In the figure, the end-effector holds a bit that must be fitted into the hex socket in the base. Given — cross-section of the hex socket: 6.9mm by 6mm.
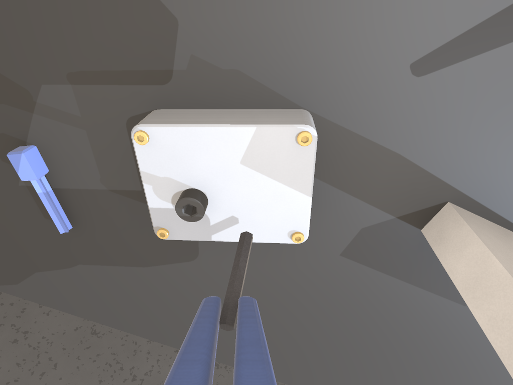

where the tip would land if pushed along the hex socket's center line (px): (248, 226)
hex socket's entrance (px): (189, 210)
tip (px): (247, 235)
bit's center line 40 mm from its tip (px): (228, 319)
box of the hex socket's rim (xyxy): [183, 204, 196, 216]
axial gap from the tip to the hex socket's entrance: 6.6 mm

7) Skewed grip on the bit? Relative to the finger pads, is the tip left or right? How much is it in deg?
right, 9°

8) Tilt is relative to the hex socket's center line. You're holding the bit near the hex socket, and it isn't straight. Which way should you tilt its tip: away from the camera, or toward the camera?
away

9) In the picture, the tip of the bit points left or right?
right

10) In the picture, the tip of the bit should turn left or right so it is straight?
left
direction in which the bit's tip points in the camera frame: [0.15, -0.64, 0.75]
